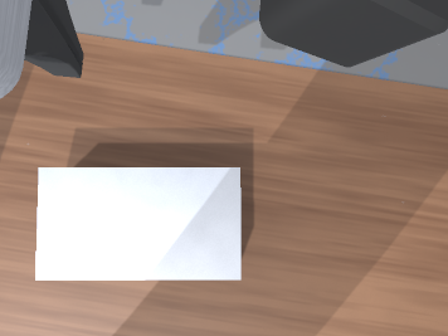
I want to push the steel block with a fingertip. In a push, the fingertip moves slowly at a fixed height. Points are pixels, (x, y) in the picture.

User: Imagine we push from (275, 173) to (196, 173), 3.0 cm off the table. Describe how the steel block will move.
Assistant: It slides, and turns counterclockwise by about 10° (seen from above).
